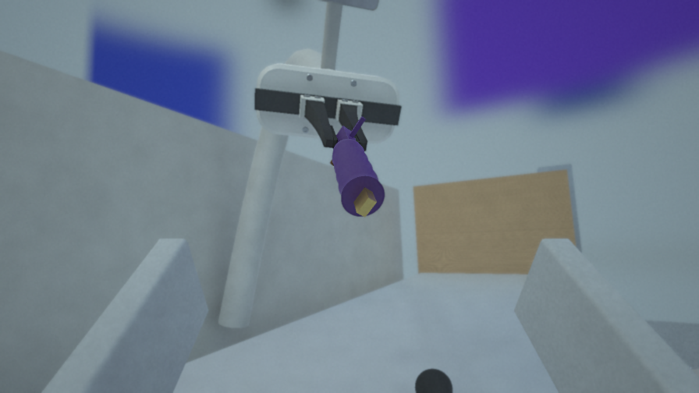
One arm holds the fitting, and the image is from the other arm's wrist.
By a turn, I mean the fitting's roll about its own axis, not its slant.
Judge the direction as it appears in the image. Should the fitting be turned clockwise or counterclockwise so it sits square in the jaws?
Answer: counterclockwise

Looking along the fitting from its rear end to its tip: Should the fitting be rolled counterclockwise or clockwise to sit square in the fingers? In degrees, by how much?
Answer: clockwise, 27 deg
